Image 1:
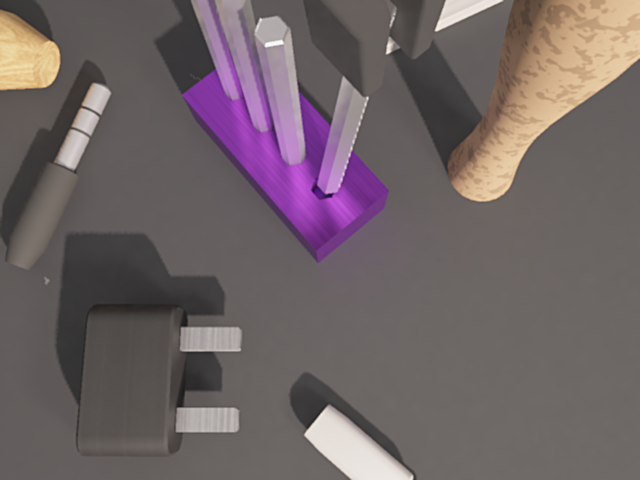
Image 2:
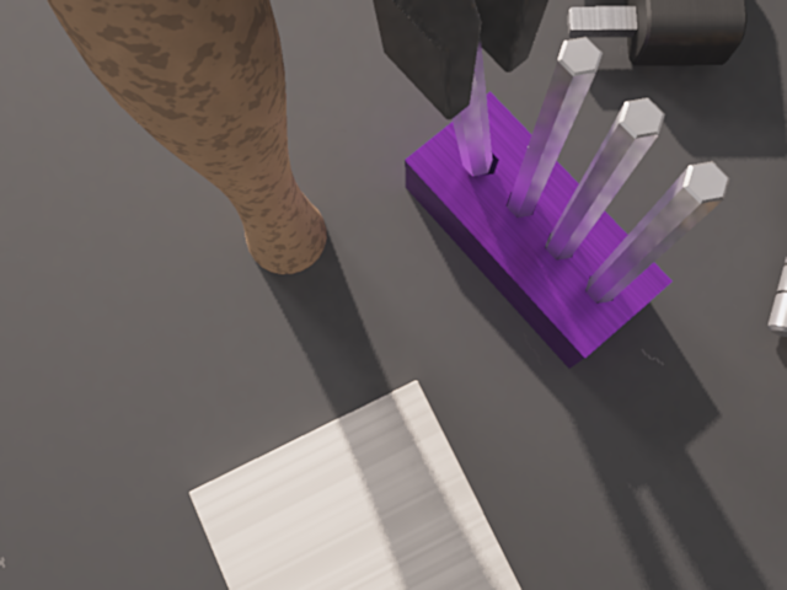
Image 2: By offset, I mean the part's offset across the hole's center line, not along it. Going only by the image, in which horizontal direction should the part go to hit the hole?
Rightward

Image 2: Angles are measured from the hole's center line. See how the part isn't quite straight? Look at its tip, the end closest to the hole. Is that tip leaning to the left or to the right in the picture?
Right

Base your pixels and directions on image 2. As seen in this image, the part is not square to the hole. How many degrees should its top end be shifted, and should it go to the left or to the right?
6 degrees, to the right

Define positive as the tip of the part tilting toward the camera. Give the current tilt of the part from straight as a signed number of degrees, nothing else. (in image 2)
-8

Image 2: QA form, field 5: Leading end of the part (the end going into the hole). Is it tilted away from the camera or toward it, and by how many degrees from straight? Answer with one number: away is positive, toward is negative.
8°

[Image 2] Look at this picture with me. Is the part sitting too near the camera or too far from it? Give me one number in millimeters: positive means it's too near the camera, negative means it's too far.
+1.1 mm

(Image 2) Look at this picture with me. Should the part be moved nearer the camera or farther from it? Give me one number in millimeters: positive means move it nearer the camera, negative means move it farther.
-1.1 mm
